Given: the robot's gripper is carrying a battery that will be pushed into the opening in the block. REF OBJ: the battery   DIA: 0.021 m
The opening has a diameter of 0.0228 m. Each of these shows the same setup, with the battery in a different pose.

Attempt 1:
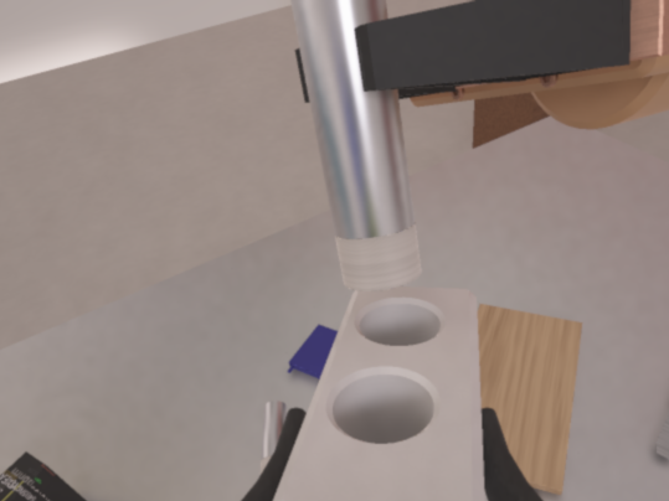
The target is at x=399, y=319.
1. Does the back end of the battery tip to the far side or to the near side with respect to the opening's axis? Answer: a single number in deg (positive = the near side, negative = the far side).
-9
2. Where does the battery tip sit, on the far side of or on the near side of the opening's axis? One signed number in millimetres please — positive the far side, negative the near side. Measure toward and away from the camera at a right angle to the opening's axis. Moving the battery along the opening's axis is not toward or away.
+0.2
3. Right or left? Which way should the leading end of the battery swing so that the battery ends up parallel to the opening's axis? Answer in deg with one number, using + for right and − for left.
-7
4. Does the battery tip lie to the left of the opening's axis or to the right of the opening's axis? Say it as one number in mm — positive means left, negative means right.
+4.4

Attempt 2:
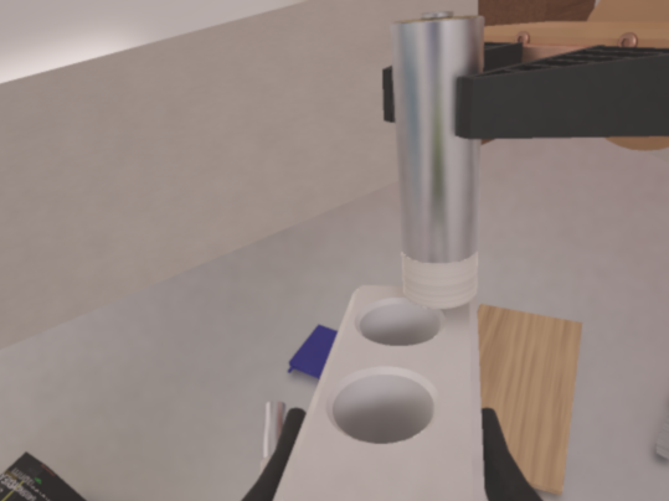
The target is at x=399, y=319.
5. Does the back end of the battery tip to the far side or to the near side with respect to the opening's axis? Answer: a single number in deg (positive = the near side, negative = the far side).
0
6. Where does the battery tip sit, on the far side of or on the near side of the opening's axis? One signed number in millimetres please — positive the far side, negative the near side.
+8.9
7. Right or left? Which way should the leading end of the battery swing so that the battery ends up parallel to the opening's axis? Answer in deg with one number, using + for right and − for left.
-2
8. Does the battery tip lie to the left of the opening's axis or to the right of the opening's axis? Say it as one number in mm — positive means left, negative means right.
-11.3

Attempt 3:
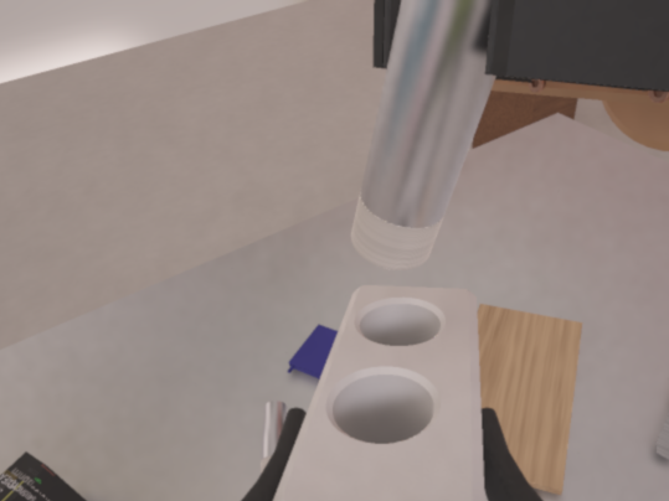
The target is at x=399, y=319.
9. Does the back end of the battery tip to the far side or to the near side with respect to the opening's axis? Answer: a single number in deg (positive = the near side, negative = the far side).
+17
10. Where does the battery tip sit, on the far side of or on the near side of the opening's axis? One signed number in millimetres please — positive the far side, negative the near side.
+0.4
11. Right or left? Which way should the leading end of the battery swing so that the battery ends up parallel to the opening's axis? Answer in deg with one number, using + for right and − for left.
+14
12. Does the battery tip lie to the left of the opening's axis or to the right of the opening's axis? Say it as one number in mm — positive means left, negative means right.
+2.0

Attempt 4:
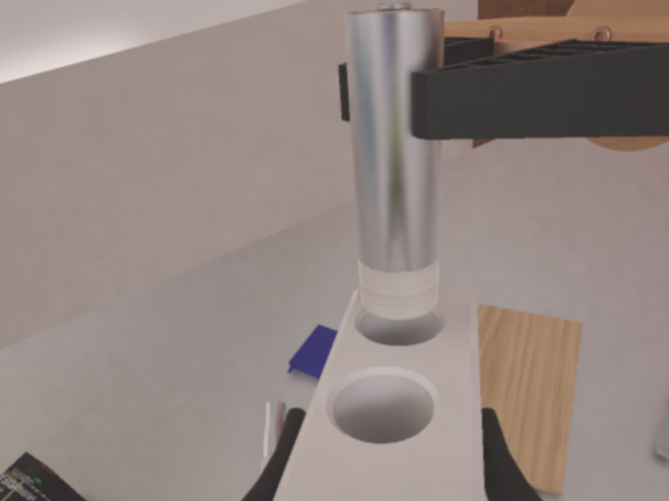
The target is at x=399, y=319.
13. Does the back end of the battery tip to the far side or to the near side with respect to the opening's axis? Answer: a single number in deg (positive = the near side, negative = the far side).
0
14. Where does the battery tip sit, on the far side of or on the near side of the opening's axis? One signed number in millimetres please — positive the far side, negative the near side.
0.0
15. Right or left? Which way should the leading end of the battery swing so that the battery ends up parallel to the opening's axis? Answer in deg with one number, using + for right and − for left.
0
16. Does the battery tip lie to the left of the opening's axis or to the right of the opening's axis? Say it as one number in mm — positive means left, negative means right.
0.0

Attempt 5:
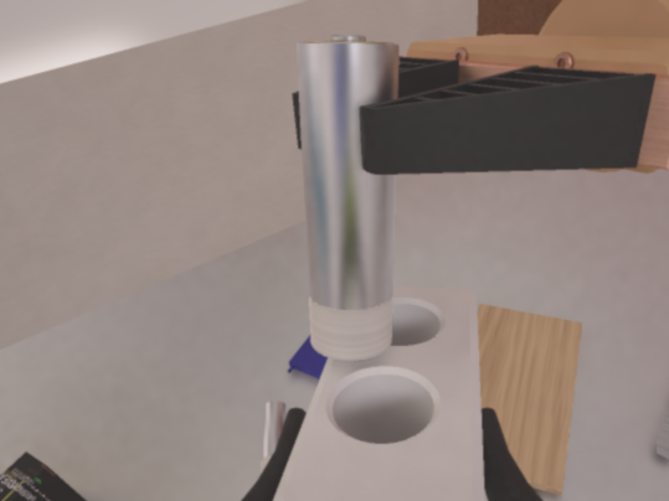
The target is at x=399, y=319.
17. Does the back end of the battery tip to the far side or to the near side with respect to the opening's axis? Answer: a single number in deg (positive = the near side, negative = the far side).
-5
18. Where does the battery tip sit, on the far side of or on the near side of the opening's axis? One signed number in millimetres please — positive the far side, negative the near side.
-10.5
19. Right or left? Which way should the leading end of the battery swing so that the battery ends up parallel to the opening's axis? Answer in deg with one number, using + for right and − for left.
+3
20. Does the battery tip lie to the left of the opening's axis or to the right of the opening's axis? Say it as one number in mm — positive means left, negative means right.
+13.3

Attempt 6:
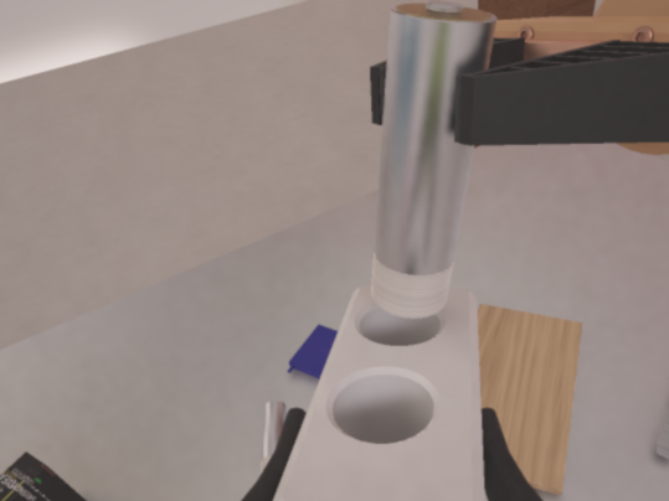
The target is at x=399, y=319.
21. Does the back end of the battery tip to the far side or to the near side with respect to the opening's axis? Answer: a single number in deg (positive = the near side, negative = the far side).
+7
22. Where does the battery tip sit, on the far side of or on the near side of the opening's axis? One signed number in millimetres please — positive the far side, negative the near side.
+2.0
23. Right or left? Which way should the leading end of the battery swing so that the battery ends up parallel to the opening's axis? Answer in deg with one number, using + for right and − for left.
+6
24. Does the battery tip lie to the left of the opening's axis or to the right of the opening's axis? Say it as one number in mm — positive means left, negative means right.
-2.6

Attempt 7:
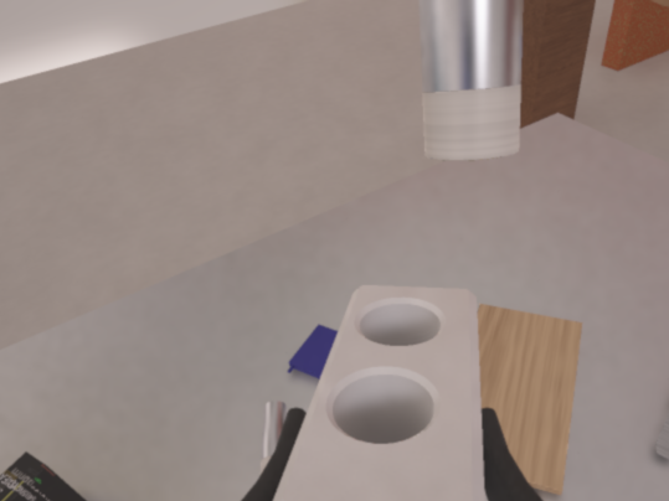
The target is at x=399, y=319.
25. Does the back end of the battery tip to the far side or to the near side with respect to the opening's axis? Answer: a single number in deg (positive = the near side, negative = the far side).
-6
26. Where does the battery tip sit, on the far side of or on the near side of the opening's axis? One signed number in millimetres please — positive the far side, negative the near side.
-3.3
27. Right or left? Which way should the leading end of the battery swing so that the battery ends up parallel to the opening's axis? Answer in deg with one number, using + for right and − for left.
-3
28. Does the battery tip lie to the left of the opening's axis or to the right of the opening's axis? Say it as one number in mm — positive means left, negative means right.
-17.2

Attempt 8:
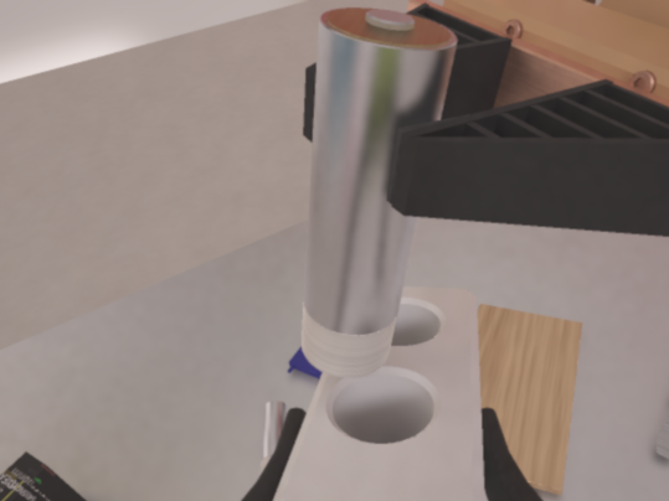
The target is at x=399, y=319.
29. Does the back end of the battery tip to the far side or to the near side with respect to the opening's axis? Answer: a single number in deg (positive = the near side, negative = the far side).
+12
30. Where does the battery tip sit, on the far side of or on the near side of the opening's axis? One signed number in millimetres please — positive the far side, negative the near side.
-20.8
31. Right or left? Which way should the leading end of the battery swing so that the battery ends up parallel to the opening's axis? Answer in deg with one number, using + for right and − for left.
+9
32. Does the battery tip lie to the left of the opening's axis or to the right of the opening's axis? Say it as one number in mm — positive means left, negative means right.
+14.2
